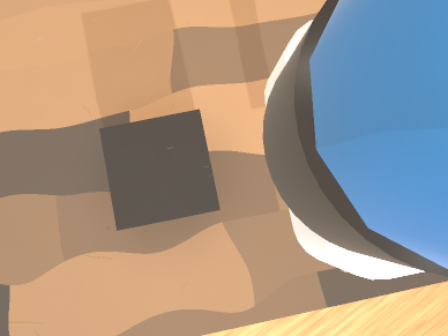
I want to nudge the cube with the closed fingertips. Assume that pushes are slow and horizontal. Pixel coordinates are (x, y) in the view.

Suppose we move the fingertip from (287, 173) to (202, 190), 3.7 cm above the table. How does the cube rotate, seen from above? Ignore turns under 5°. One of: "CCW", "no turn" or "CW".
CW
